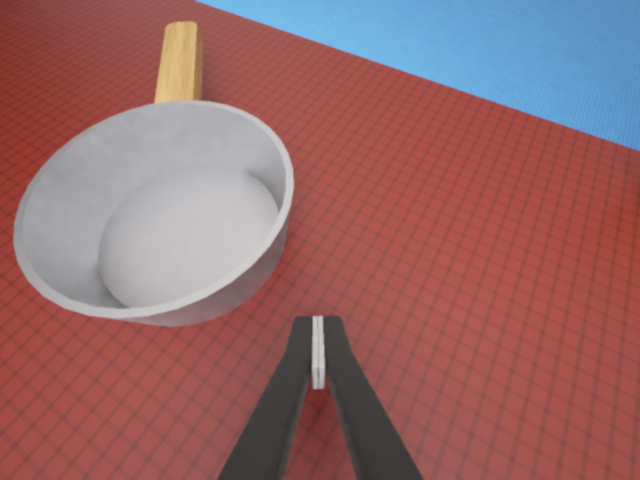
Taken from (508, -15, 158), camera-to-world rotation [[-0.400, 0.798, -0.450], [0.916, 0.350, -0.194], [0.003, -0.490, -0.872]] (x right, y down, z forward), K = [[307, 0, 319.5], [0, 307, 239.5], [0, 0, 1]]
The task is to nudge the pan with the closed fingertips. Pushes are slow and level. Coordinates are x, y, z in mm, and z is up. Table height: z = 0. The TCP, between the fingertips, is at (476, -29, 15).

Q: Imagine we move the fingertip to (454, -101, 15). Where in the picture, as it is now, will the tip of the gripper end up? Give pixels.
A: (212, 234)

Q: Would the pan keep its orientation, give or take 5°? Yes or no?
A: Yes

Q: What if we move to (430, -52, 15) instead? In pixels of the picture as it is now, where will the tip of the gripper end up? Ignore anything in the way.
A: (313, 231)

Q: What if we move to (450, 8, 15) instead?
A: (411, 306)
